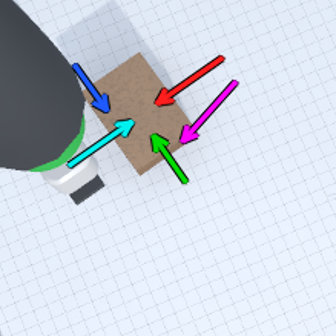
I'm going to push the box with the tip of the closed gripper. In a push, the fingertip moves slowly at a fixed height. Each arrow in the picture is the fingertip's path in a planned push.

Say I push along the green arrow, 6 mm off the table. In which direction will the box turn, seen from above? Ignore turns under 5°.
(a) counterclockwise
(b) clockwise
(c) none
c
